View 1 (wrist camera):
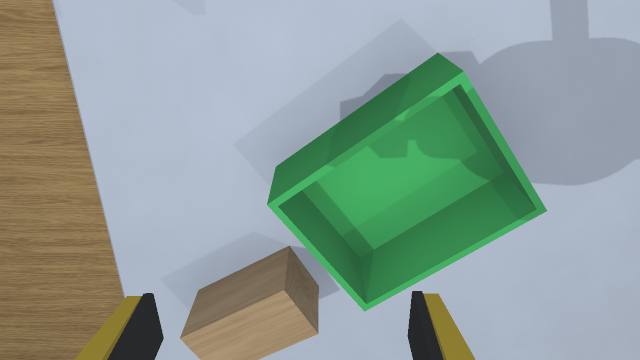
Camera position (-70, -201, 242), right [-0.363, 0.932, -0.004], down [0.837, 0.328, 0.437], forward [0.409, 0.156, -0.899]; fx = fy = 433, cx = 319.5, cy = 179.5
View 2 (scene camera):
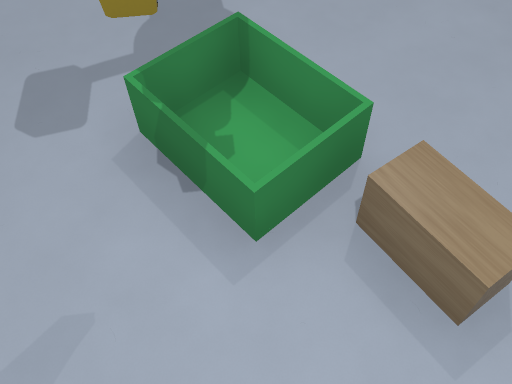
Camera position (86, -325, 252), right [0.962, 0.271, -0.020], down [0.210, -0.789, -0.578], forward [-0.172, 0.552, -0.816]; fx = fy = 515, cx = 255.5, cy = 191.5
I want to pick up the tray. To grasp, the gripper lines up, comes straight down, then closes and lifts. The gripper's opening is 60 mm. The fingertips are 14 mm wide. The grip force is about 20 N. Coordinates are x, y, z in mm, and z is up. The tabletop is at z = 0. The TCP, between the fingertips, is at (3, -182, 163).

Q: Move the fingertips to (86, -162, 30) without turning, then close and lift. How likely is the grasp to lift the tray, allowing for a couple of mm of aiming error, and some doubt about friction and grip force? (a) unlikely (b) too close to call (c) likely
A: a

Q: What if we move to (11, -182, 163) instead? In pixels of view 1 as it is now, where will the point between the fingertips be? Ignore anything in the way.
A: (273, 337)
